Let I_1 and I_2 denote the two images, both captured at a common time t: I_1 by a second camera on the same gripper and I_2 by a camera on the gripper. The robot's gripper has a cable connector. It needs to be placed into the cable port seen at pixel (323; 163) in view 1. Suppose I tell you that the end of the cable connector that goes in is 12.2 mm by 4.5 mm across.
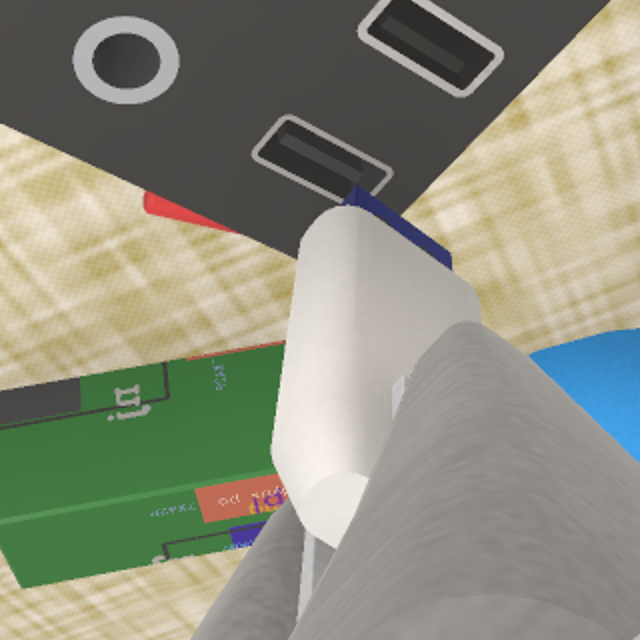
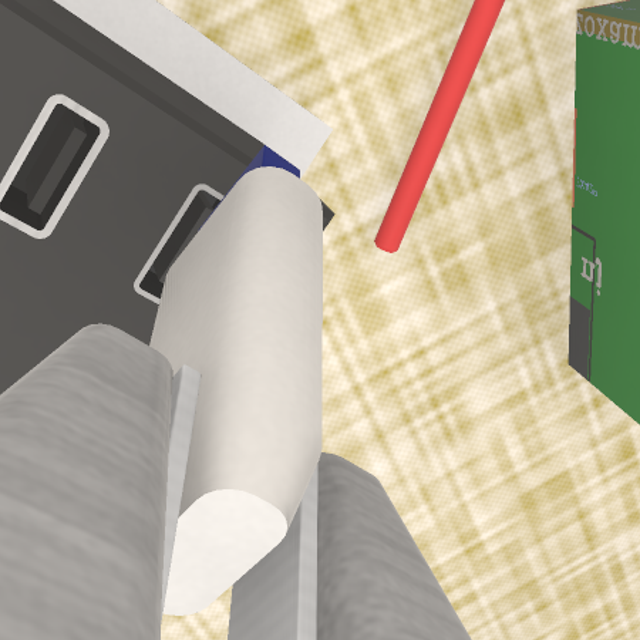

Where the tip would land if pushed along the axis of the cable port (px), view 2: [238, 188]
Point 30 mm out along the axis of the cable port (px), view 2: [249, 368]

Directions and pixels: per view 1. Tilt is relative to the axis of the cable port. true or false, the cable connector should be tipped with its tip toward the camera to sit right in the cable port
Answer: true

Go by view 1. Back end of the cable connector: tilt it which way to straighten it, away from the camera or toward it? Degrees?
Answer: Away from the camera, 19°

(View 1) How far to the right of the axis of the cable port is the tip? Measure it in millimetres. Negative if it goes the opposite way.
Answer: 4.8
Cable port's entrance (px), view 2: [188, 249]
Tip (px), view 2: [248, 200]
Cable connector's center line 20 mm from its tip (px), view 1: [390, 334]

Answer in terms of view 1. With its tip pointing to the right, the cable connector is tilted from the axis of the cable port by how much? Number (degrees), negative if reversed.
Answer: 7

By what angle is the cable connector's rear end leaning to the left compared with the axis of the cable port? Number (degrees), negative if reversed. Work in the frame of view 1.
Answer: 7
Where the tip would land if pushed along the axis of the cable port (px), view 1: [383, 204]
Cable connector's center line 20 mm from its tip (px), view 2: [234, 309]
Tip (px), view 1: [391, 234]

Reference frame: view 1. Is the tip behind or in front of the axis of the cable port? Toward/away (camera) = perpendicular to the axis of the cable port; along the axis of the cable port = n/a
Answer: Behind

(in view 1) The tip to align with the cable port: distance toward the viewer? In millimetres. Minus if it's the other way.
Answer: 7.2
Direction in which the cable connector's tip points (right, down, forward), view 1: [0.00, -0.53, 0.85]
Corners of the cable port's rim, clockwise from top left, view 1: [287, 117], [389, 172], [357, 206], [255, 154]
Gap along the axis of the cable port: 4.6 mm
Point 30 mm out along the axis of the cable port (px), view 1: [376, 391]
